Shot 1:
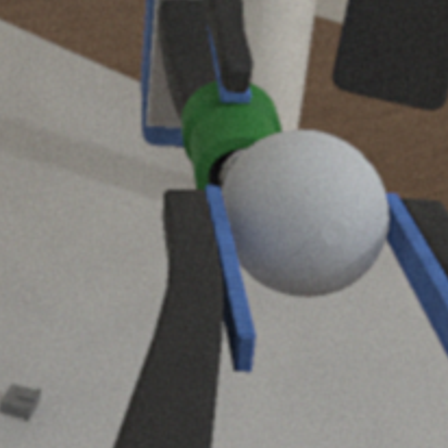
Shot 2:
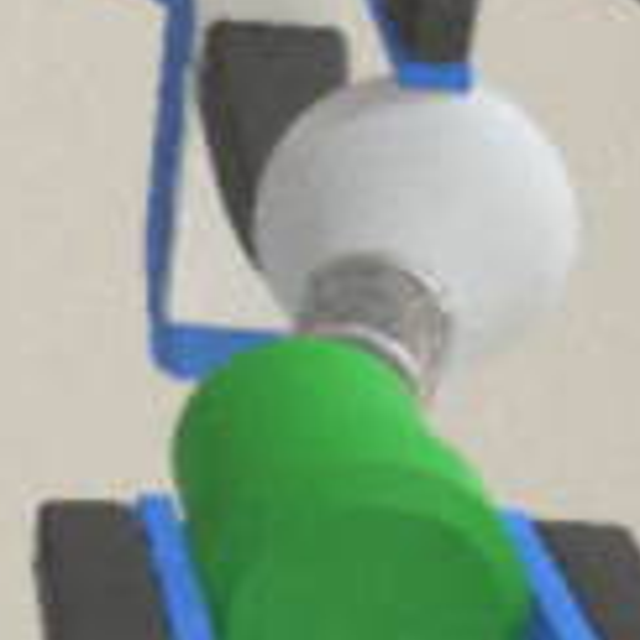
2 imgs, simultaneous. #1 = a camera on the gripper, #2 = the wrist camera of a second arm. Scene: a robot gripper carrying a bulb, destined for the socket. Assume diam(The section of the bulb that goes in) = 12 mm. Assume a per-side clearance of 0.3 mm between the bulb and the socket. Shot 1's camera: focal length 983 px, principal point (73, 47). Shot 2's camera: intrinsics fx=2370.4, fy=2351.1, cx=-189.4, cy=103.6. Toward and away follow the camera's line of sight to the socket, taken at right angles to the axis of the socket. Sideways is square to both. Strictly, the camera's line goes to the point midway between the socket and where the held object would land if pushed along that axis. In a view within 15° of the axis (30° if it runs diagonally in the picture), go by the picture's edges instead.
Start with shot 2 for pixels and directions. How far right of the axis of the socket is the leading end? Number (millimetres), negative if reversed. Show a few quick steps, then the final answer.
Leading end at (346, 395), socket at (296, 452)
Gap along the axis ≈ 9.2 mm
Pushed straight in, it lands at (372, 451)
Its miss has a component of 70.1 px right
Scale that way ≈ 14.21 px/mm
Offset = 70.1 / 14.21 = 4.9 mm
Answer: 4.9

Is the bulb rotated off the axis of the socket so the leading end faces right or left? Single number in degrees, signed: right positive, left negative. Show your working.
Leading end at (346, 395)
30 mm back along its center line: (418, 211)
If it were straight, that would be at (277, 247)
The difference has a component of 142.6 px right
At about 11.83 px/mm, that's 142.6 / 11.83 = 12.1 mm
Its back end leans asin(12.1 / 30) = 24° that way, so its leading end points left
Answer: -24
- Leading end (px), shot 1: (249, 179)
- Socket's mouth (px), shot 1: (239, 176)
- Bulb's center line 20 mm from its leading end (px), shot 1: (286, 202)
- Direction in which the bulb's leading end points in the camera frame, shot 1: [-0.13, -0.06, 0.99]
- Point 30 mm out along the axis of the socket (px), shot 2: (231, 288)
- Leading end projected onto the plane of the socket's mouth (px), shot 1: (244, 153)
